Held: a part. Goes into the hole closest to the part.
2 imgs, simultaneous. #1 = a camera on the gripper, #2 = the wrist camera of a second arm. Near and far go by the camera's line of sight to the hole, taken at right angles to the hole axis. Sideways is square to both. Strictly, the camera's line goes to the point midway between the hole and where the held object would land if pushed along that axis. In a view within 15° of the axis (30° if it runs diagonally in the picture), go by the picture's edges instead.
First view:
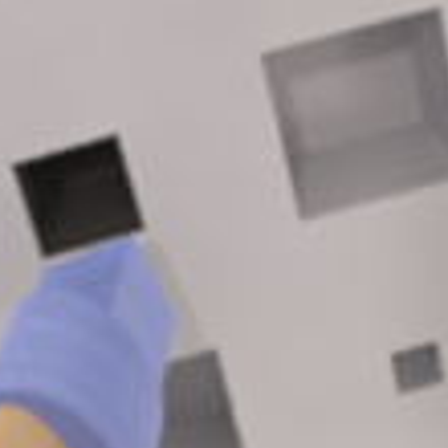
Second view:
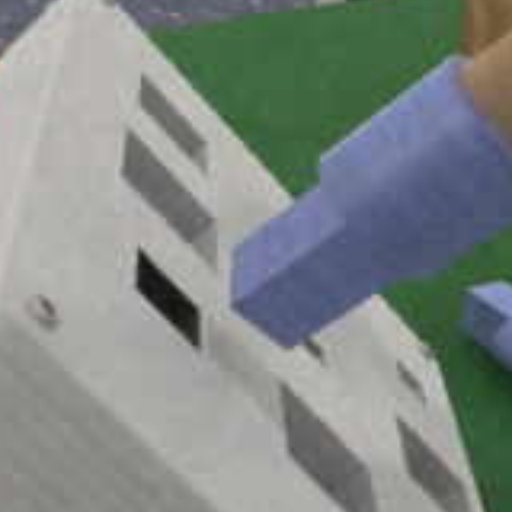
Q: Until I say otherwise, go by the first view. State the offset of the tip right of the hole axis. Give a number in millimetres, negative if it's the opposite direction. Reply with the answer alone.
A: +1.2

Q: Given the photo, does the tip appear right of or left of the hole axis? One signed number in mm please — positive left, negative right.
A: -1.2

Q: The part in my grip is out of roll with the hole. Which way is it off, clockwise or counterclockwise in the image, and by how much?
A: Counterclockwise, by 11°.

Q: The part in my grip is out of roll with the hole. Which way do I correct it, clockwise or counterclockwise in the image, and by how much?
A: Clockwise, by 11°.

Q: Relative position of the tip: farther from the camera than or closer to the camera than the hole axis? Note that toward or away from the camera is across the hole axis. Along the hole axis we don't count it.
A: farther

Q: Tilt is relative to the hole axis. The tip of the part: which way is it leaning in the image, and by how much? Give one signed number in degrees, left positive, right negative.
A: -14°

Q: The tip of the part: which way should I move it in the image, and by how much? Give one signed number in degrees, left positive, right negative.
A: 14°

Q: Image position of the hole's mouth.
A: (79, 197)

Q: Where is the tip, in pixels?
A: (110, 291)

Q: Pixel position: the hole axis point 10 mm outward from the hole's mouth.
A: (86, 234)

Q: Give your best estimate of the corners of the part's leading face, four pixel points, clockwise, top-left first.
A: (48, 268), (132, 235), (173, 314), (89, 344)

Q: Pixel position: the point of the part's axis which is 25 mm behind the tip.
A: (72, 416)

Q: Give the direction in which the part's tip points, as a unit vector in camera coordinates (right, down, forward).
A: [0.21, -0.53, 0.82]

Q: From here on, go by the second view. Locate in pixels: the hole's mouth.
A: (168, 299)

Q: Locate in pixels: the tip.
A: (258, 301)

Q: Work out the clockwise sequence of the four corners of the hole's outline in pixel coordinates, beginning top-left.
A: (138, 246), (200, 309), (200, 352), (134, 287)

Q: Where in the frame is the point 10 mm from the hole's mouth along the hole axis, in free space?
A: (228, 249)

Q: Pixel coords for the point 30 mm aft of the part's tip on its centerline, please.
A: (456, 162)

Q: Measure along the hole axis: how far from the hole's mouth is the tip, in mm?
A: 8.0 mm

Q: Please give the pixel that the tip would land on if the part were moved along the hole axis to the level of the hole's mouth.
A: (210, 339)

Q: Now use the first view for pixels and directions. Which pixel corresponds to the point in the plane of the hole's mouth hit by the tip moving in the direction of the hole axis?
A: (103, 260)

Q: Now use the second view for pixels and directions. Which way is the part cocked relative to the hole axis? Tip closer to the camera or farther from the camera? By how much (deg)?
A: farther, 13°

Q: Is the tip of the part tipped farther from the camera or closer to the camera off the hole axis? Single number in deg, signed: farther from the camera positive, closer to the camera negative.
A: +13

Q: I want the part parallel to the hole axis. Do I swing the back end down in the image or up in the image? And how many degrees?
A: up, 3°
